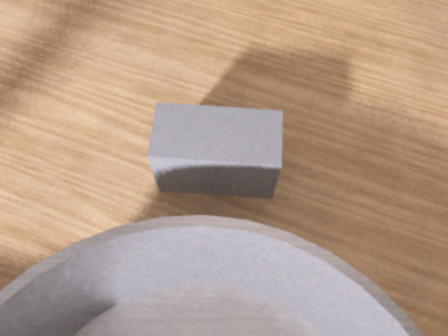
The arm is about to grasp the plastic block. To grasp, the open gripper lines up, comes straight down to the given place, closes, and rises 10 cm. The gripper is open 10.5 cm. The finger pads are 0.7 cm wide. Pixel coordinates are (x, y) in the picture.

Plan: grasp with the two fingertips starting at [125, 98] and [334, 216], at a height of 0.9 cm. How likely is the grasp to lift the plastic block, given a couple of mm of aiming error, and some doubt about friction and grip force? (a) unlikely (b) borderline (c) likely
b
